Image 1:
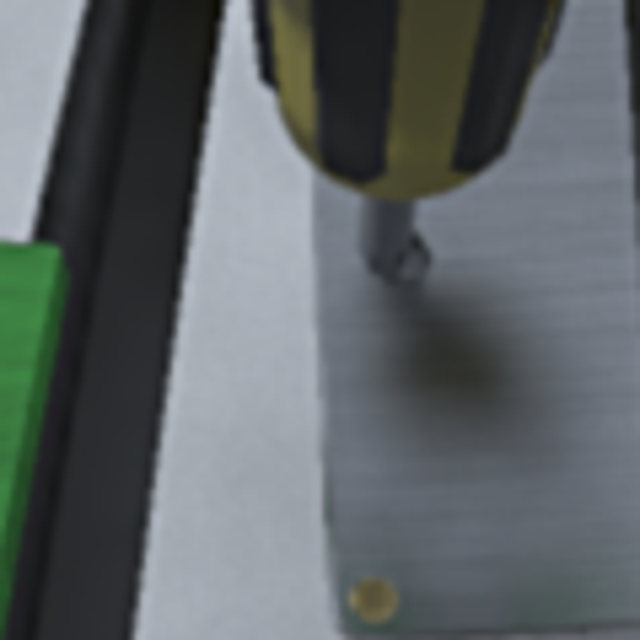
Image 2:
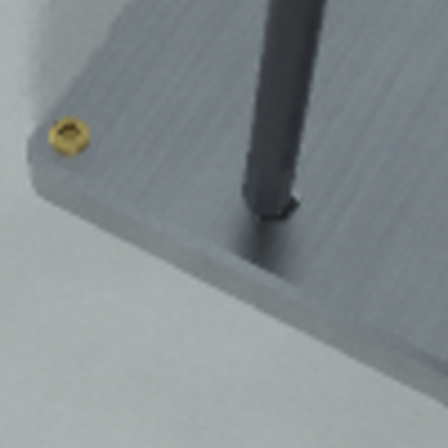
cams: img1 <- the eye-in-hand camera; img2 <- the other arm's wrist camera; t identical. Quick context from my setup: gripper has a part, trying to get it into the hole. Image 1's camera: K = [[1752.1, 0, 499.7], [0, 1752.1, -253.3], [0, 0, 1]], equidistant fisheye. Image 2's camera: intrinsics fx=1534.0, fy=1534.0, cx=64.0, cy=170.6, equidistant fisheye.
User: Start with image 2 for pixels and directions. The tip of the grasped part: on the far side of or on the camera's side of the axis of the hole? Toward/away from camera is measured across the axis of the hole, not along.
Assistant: Camera's side
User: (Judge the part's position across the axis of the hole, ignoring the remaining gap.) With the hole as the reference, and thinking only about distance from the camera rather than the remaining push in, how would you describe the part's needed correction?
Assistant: Further from the camera
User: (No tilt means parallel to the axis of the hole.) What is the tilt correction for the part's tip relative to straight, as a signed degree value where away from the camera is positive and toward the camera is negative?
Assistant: +4°
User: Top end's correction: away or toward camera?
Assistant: toward
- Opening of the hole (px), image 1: (401, 257)
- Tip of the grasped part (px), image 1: (383, 252)
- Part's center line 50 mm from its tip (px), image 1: (395, 128)
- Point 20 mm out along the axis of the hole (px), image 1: (393, 217)
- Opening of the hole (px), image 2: (272, 198)
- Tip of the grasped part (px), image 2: (265, 199)
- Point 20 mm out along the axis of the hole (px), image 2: (282, 113)
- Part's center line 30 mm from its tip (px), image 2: (290, 47)
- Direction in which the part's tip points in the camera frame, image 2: [0.01, 0.58, 0.82]
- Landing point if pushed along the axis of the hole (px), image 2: (264, 210)
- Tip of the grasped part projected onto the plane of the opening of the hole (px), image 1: (384, 257)
